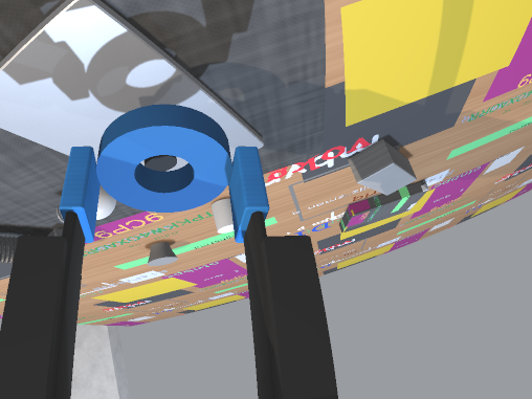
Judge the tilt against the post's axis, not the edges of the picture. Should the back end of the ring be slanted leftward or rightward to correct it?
It should be slanted rightward.
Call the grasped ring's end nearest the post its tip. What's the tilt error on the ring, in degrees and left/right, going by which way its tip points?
9° right
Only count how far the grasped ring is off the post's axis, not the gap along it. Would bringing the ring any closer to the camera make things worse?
Yes
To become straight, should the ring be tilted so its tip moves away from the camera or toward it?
It should be tilted so its tip moves toward the camera.
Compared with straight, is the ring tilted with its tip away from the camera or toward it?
It's tilted with its tip away from the camera.
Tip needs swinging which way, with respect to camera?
Toward the camera.
